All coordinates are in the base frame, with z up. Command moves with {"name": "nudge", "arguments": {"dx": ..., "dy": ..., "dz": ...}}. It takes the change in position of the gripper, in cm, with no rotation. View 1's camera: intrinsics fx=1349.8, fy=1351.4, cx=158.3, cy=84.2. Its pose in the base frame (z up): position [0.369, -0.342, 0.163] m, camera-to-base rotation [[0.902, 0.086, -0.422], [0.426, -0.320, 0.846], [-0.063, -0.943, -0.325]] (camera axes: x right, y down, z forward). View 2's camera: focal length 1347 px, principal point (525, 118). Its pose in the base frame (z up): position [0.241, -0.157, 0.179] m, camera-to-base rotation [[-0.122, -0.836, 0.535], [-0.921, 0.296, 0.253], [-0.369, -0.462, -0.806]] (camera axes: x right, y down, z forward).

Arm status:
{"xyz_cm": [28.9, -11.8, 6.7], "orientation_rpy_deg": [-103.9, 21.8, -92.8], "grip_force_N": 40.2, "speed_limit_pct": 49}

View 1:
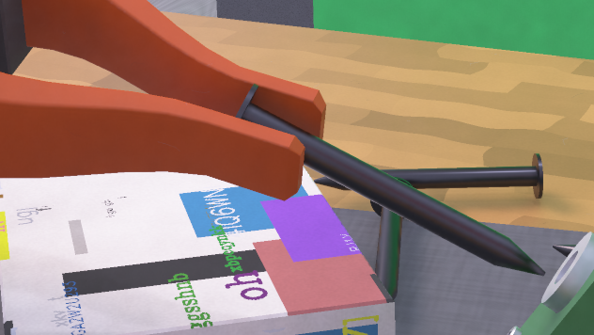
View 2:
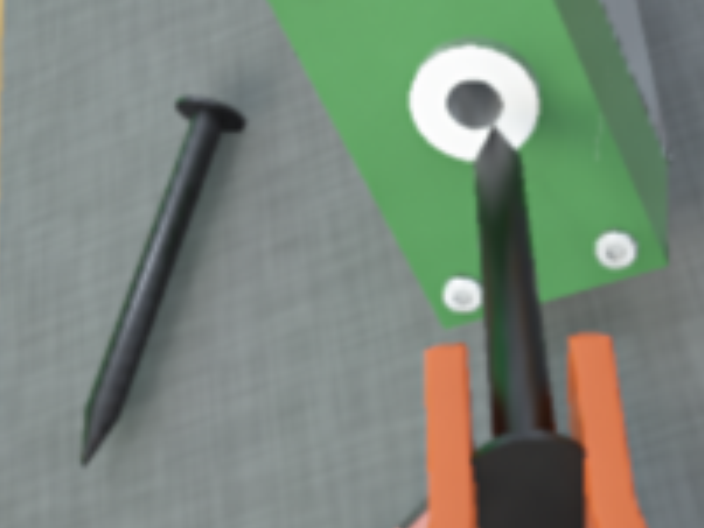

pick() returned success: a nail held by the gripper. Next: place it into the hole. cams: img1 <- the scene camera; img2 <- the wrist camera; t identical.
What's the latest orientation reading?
[-103.9, 21.8, -92.8]
